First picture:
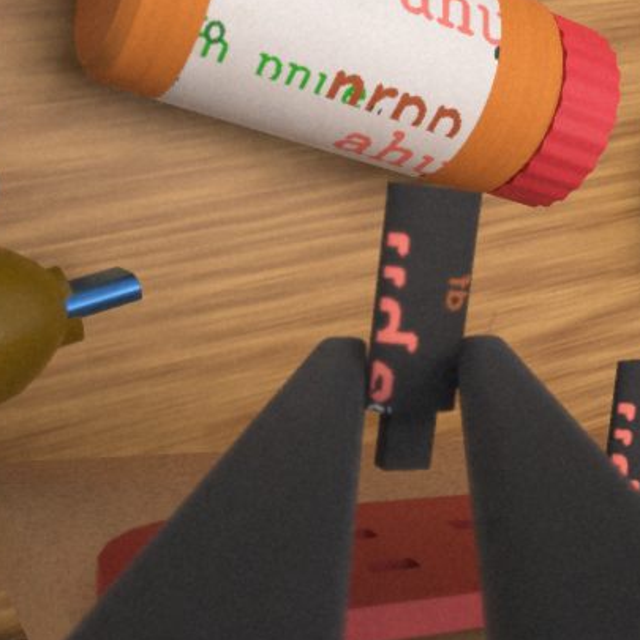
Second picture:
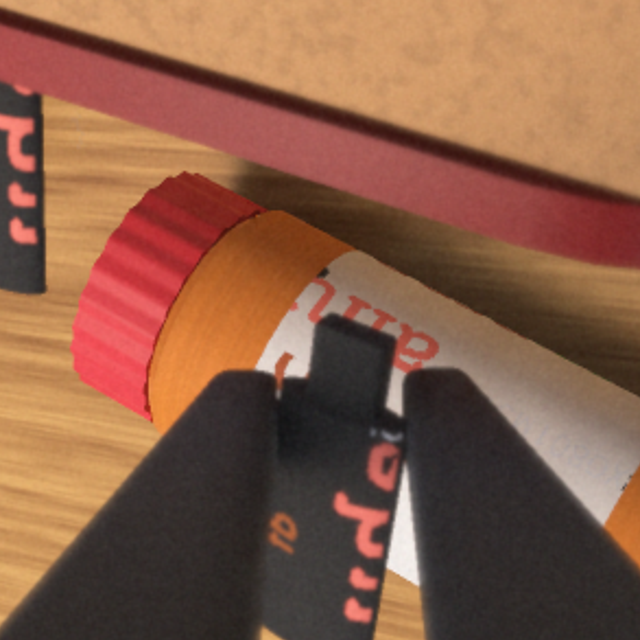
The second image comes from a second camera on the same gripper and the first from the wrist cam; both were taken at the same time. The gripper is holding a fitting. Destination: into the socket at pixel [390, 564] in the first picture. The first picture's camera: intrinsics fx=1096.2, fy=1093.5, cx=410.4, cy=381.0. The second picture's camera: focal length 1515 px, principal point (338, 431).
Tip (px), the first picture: (402, 467)
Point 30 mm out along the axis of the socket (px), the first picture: (413, 319)
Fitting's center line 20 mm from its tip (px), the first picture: (423, 292)
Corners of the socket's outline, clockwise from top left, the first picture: (358, 562), (409, 557), (423, 566), (371, 572)
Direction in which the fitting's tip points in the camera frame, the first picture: [-0.12, 0.98, 0.18]
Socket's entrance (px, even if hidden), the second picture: (375, 131)
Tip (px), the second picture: (356, 329)
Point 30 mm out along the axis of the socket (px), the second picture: (339, 458)
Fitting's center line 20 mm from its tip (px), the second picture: (326, 534)
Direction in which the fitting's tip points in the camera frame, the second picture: [0.12, -0.82, -0.56]
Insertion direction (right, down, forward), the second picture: [0.09, -0.83, -0.55]
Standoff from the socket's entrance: 1.4 cm
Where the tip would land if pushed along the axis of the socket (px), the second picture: (374, 162)
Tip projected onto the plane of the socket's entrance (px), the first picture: (391, 582)
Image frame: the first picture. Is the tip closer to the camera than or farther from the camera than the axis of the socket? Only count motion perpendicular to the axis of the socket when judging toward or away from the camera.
Closer
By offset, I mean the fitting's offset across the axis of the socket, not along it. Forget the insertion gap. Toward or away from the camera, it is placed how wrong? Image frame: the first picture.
Too much toward the camera
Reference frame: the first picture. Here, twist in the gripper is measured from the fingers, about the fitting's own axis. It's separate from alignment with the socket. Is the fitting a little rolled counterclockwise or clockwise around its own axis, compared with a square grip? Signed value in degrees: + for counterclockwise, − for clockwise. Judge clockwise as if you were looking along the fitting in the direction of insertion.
+30
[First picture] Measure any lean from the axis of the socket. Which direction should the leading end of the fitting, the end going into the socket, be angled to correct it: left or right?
right
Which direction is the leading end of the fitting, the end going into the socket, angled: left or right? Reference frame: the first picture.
left
